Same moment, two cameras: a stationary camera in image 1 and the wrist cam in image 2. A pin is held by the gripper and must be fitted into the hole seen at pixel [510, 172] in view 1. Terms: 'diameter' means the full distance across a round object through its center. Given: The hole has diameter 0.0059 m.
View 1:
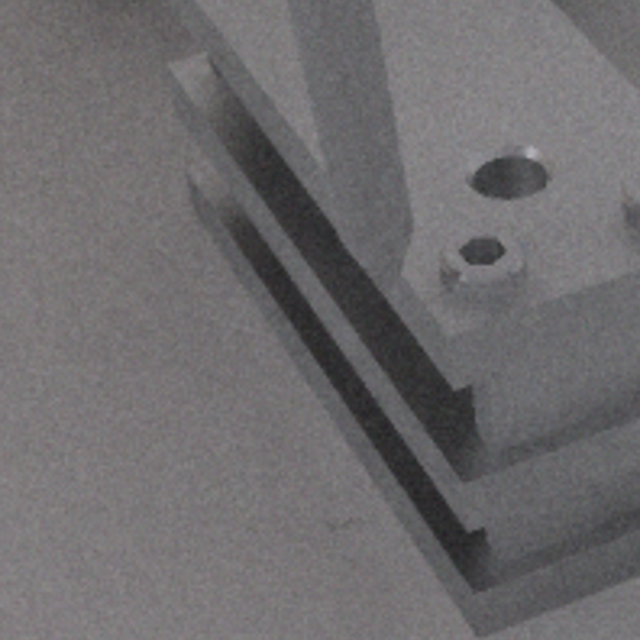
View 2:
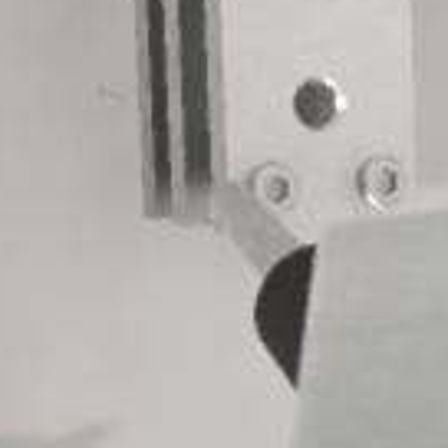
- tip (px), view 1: (389, 292)
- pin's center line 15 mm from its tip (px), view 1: (364, 169)
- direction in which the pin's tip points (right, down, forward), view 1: [0.12, 0.54, 0.83]
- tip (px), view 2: (214, 183)
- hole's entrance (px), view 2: (318, 103)
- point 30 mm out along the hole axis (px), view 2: (443, 102)
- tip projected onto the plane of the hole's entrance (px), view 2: (214, 183)
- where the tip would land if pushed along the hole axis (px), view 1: (389, 295)
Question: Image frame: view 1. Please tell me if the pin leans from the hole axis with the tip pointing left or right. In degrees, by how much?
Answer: 2° right
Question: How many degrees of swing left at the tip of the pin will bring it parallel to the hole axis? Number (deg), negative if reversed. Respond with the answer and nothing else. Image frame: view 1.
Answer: +2
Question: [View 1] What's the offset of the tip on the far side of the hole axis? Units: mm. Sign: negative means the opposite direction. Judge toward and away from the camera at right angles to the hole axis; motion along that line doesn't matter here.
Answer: -14
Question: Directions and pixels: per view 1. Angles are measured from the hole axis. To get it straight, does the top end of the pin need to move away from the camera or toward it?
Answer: Away
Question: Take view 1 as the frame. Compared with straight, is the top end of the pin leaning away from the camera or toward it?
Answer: Toward
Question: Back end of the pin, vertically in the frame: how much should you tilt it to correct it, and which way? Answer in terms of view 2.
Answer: 14°, up
